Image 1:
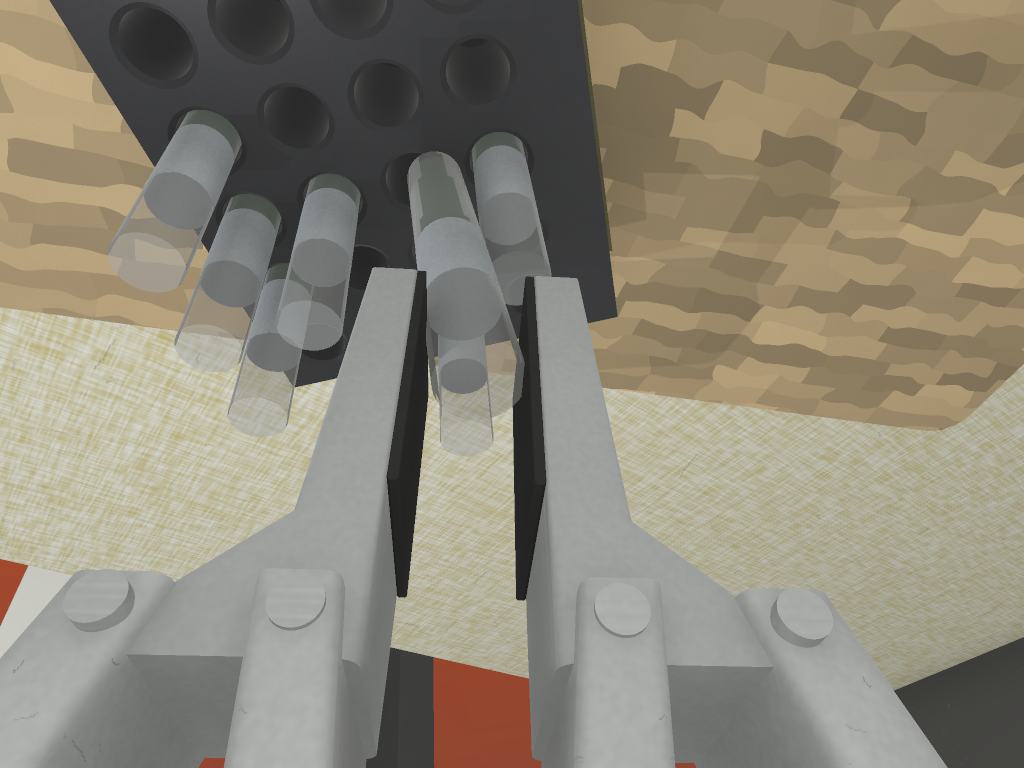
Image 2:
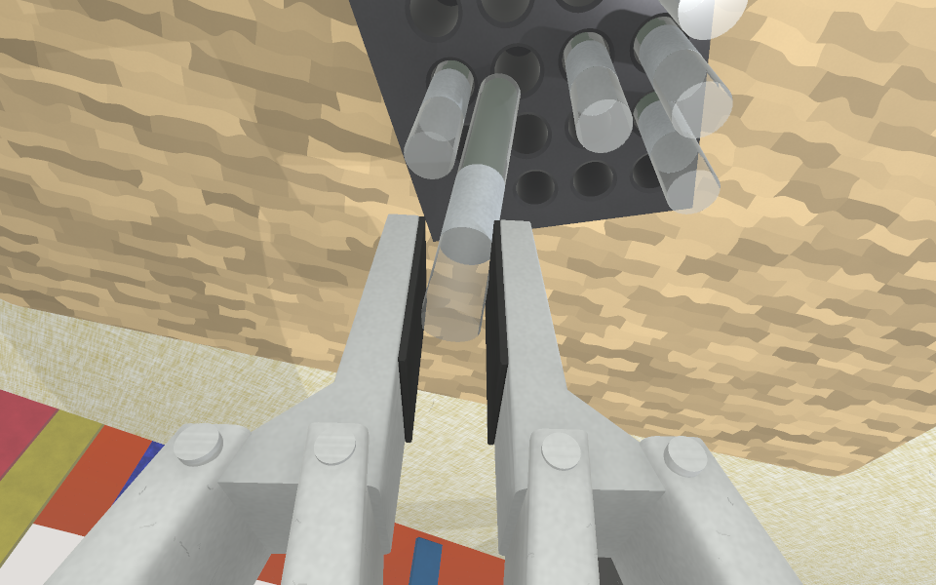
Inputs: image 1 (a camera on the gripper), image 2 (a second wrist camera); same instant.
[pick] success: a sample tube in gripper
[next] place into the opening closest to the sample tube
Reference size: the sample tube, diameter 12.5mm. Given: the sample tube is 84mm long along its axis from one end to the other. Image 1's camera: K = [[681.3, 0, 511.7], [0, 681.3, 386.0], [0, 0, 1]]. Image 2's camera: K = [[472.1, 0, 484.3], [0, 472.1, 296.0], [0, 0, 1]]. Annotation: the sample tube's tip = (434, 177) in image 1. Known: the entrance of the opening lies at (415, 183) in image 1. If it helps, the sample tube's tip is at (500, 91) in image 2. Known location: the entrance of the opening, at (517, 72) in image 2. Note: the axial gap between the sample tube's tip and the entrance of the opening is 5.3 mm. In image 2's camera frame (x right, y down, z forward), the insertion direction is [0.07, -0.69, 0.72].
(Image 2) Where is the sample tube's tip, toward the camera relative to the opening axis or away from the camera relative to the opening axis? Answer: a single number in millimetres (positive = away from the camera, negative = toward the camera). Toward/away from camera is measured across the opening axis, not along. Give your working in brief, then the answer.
Image 2: leading end at (500, 91), opening at (517, 72)
Image 1: leading end at (434, 177), opening at (415, 183)
Let g be the gap along the axis, d the offset away from image 2's camera, and s the offset to the right in image 2
s ≈ -4.7 mm
In image 2 it looks 5.4 mm out along the axis: 0.32 g + 0.95 d + 0.04 s = 5.4
In image 1 it looks -1.4 mm out along the axis: 0.47 g - 0.88 d + 0.06 s = -1.4
Solving: g = 5.3 mm, d = 4.1 mm
=> 4.1

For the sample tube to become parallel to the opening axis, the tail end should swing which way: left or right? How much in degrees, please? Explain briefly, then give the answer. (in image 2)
Leading end at (500, 91)
50 mm back along its center line: (475, 206)
If it were straight, that would be at (490, 175)
The difference has a component of 13.7 px left
At about 4.28 px/mm, that's 13.7 / 4.28 = 3.2 mm
Its tail end leans asin(3.2 / 50) = 4° that way, so its leading end points right
=> right, 4°

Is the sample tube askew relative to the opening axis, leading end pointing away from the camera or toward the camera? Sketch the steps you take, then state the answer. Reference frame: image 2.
If it were straight, the sample tube would be seen about 21° from end-on
It's seen about 31° from end-on
Its tail end leans 31 - 21 = 10° away from the camera, so its leading end points toward the camera
=> toward

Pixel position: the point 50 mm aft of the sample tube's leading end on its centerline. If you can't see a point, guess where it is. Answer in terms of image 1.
(454, 269)

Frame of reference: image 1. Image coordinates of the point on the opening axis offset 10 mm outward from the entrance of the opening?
(414, 204)

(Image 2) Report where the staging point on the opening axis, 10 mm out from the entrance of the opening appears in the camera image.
(516, 84)

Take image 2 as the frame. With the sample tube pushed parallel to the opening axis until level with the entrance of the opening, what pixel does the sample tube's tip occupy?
(500, 85)

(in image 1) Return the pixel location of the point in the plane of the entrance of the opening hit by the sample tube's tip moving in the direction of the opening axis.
(434, 166)

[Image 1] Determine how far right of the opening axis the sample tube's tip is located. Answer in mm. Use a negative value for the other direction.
4.5

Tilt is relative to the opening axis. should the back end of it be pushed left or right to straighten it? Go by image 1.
left

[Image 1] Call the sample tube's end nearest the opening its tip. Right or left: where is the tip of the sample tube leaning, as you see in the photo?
left
